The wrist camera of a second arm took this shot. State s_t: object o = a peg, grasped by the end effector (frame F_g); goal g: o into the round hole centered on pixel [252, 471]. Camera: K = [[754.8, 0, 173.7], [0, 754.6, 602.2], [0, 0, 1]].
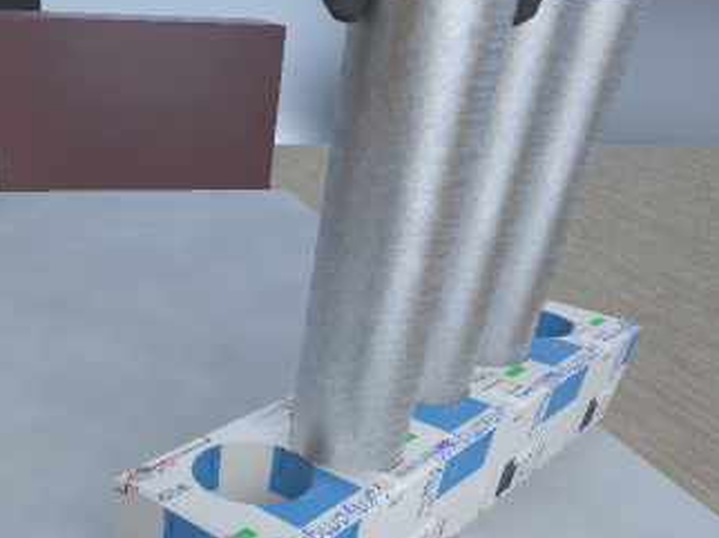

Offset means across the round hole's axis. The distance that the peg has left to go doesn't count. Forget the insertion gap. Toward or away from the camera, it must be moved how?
Toward the camera
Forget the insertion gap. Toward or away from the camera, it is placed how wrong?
Too far away from the camera
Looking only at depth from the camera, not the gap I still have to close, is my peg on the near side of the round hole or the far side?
It's on the far side.
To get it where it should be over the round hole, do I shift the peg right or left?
left
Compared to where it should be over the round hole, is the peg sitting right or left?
right
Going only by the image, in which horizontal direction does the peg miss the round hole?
Rightward
